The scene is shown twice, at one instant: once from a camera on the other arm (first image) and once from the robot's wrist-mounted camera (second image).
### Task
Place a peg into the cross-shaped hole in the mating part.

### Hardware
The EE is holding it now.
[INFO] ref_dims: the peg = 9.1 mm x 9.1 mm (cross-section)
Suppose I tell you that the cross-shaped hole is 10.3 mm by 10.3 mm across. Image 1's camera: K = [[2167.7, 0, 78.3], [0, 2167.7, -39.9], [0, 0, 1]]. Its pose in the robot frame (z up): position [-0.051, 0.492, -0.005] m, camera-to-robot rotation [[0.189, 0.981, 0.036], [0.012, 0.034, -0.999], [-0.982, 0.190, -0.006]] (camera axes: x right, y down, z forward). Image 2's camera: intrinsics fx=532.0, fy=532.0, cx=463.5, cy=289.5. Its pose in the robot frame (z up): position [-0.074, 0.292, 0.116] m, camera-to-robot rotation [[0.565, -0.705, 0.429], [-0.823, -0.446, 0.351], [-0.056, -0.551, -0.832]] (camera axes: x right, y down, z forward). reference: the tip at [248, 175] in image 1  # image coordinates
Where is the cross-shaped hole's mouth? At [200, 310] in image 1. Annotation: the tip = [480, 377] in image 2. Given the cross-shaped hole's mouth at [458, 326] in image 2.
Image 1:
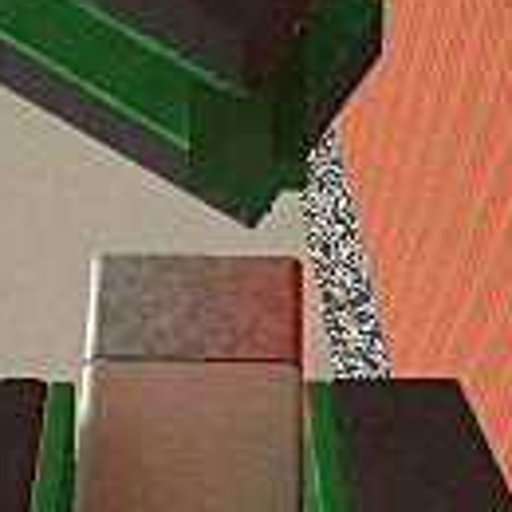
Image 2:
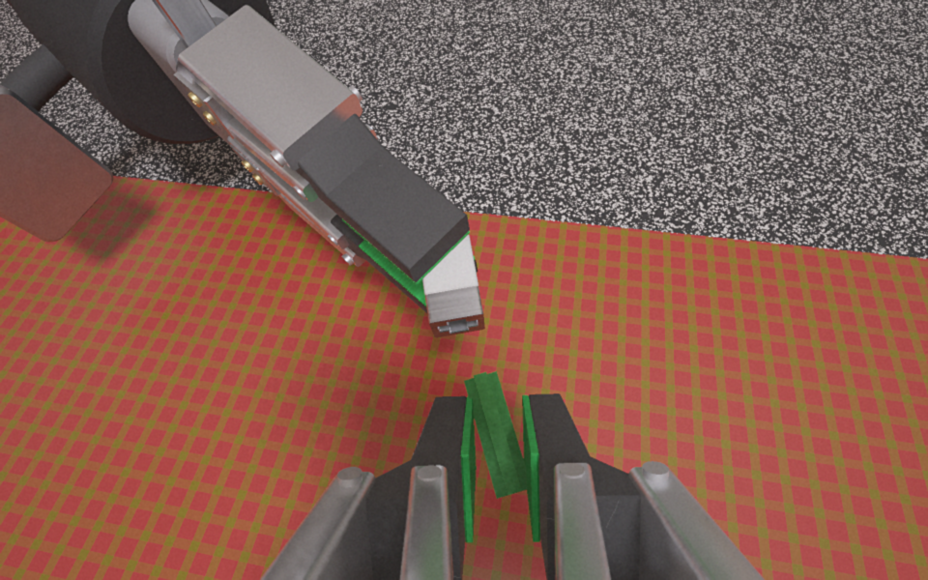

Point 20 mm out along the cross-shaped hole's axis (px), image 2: [470, 399]
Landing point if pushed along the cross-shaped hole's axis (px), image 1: [244, 337]
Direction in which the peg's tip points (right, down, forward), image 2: [-0.27, -0.89, 0.37]

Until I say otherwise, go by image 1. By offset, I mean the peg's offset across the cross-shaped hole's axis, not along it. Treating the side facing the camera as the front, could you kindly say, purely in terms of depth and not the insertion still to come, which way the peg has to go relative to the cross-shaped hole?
Toward the front
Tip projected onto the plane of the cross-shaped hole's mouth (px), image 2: [471, 327]
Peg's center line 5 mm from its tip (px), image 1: [248, 126]

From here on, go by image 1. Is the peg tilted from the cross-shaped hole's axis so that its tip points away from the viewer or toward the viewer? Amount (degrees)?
6.3° toward

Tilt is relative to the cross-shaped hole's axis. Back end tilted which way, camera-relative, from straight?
Away from the camera.
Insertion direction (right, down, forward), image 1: [-0.07, 0.76, -0.64]
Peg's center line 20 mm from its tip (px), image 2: [502, 452]
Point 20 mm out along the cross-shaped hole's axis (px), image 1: [208, 85]
